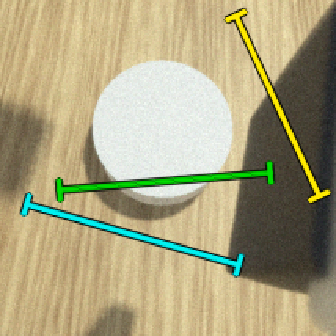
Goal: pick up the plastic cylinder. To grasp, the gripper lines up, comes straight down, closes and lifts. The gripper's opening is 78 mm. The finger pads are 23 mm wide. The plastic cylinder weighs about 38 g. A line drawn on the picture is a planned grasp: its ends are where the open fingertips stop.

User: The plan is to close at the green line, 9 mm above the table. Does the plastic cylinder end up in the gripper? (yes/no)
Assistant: yes
